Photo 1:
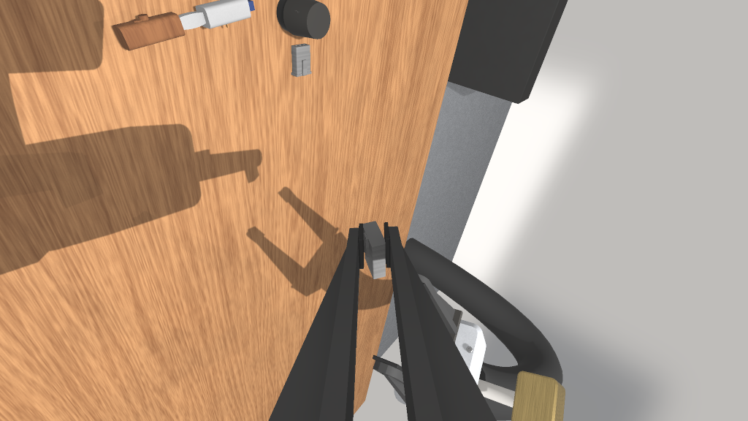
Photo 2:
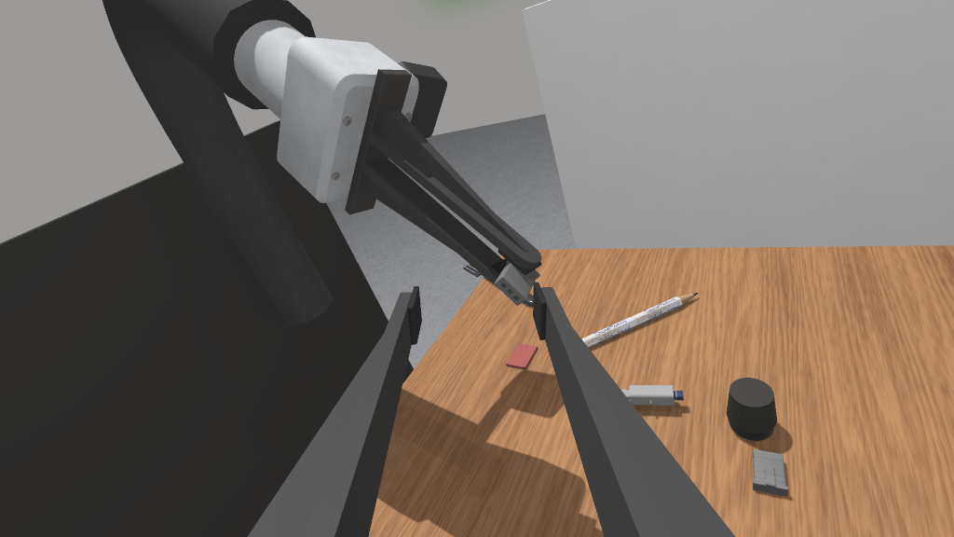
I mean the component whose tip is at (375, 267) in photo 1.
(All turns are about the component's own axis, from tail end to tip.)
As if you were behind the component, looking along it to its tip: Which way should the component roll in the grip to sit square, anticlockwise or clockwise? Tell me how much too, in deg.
16° clockwise

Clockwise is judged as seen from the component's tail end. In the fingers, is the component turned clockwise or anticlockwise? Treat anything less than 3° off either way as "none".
Anticlockwise

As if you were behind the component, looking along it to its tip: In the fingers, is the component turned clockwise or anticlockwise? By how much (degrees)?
16° anticlockwise
